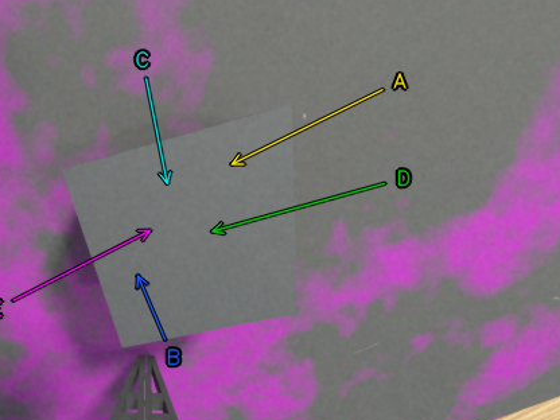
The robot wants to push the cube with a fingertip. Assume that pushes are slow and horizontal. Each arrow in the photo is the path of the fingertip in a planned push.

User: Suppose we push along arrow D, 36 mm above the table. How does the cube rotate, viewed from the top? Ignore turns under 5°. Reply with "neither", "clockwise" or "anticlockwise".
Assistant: neither
